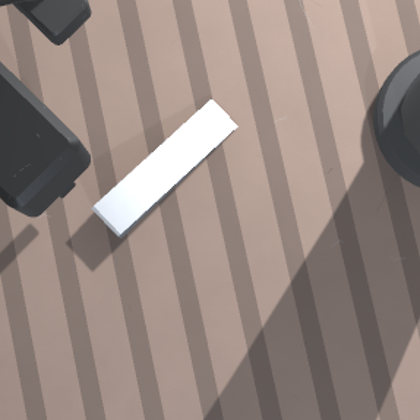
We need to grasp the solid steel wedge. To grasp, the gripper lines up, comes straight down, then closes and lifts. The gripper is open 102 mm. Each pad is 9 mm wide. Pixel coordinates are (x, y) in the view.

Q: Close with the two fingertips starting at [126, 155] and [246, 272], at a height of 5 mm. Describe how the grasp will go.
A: It's held firmly, and lifts cleanly.
